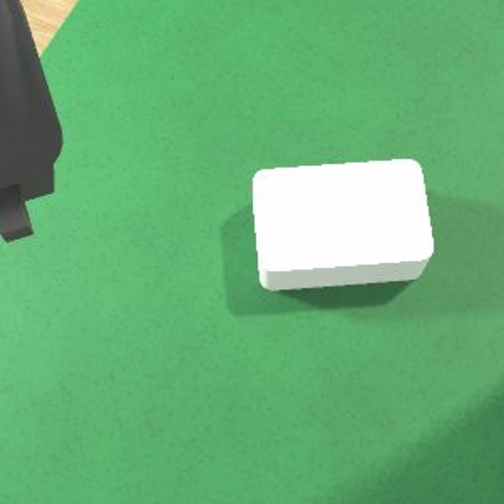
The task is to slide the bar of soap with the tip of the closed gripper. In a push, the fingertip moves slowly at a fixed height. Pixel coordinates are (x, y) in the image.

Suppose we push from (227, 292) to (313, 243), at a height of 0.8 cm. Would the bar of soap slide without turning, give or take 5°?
Yes.
